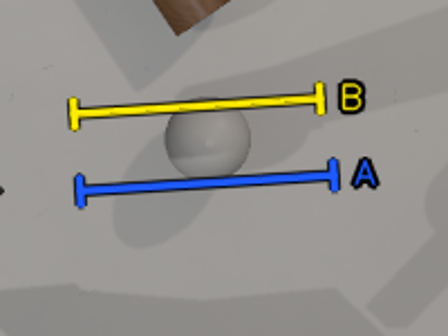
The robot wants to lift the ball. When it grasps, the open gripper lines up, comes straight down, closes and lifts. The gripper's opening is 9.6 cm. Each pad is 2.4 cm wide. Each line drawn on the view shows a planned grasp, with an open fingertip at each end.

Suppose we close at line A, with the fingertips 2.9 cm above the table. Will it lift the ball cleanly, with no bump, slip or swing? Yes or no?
No
